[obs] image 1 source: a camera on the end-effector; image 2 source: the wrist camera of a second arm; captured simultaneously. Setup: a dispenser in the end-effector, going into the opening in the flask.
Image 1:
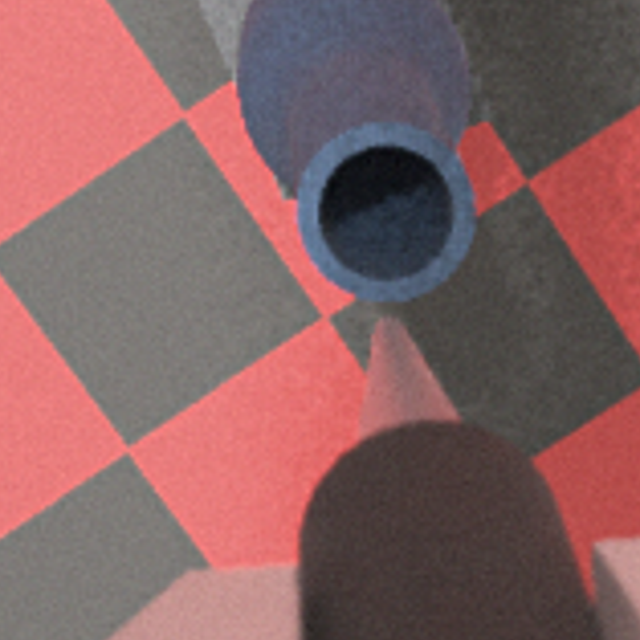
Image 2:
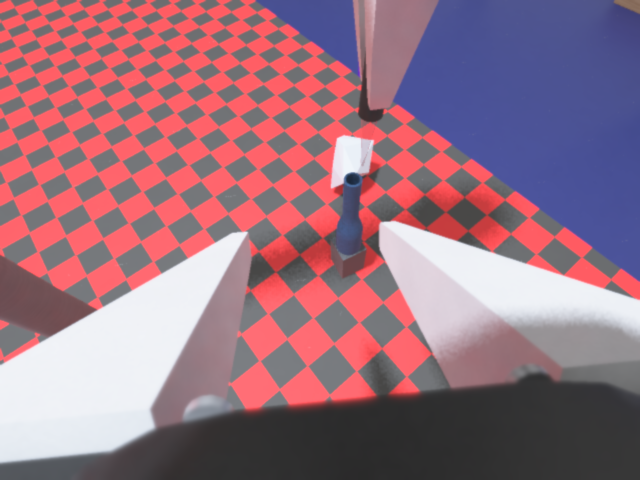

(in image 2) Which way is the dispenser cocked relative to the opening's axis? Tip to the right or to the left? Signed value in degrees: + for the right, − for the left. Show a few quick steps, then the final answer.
Tip at [362, 165]
30 mm back along its center line: [366, 135]
If it were straight, that would be at [364, 135]
The difference has a component of 1.9 px to the right
At about 1.48 px/mm, that's 1.9 / 1.48 = 1.3 mm
Its rear end leans asin(1.3 / 30) = 2° that way, so its tip points to the left
So: -2

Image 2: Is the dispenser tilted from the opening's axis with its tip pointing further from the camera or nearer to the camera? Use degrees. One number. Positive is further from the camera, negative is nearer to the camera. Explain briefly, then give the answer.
If it were straight, the dispenser would be seen about 41° from end-on
It's seen about 41° from end-on
Its rear end leans 41 - 41 = 0°
So: 0
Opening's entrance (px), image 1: [386, 213]
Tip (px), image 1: [388, 329]
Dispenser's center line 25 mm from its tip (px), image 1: [407, 426]
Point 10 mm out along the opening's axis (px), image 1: [391, 235]
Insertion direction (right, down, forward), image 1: [-0.08, -0.34, 0.94]
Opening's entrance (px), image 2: [352, 179]
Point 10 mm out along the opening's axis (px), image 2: [353, 171]
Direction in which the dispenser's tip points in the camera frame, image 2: [-0.01, 0.48, 0.88]
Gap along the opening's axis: 17.1 mm
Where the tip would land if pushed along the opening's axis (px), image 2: [360, 179]
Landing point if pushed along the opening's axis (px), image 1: [379, 284]

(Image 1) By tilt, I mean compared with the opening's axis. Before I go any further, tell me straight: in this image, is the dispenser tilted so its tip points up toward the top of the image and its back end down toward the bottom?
Yes

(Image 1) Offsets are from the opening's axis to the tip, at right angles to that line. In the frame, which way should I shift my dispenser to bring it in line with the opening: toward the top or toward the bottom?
top

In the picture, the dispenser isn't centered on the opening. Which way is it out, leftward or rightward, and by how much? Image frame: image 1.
Leftward, 0.6 mm

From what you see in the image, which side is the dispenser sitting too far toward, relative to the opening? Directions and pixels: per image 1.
The left
